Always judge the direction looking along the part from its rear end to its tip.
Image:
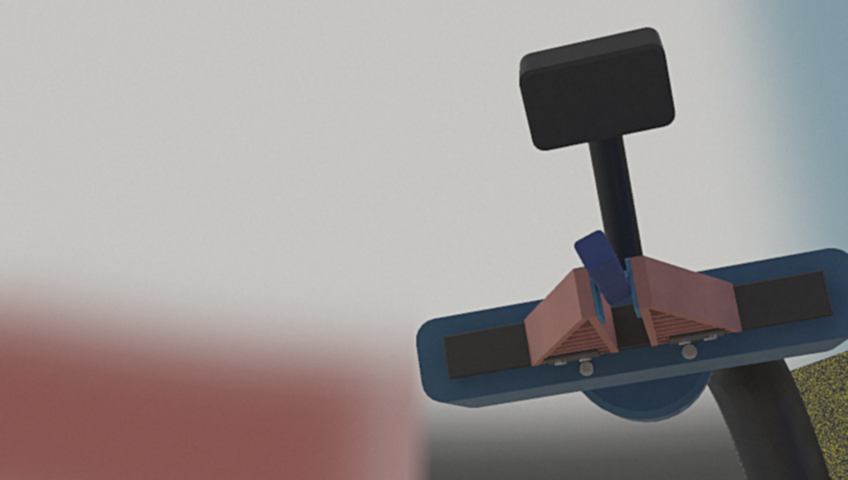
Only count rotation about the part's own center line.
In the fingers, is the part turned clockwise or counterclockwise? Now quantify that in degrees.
Clockwise, 18°

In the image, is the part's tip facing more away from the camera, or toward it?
Toward
